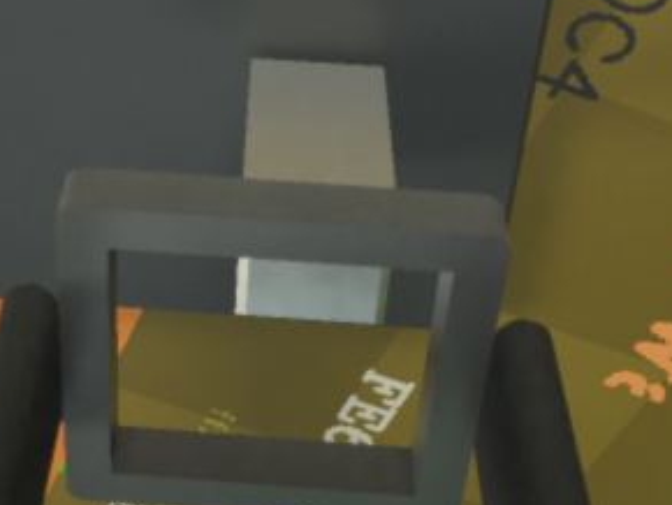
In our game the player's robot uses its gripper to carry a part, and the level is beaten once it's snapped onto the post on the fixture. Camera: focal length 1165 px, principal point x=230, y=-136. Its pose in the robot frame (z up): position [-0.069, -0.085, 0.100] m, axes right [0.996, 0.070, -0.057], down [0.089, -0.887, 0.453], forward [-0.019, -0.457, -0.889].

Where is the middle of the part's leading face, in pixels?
x=272, y=332

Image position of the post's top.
x=314, y=272

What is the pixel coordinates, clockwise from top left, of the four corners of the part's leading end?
x=65, y=162, x=505, y=192, x=450, y=479, x=75, y=451

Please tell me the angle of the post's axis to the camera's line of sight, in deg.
46.2

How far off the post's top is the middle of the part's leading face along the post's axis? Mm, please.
12.5 mm

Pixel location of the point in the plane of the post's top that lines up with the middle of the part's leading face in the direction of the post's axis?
x=275, y=212

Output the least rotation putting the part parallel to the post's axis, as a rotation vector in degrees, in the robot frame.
[0, 0, 0]

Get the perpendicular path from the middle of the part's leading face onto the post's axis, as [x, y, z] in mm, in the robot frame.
[3.9, -6.4, 0.0]

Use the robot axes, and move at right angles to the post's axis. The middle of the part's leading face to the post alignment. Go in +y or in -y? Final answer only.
-y

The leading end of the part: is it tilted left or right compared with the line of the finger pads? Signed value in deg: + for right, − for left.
0.0

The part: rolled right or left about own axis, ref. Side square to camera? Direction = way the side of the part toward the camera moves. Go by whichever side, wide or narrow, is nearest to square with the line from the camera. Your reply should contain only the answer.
right

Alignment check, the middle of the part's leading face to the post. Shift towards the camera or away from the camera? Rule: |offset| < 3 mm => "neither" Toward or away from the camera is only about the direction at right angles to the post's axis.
away

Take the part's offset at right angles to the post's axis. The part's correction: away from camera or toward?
Away from the camera.
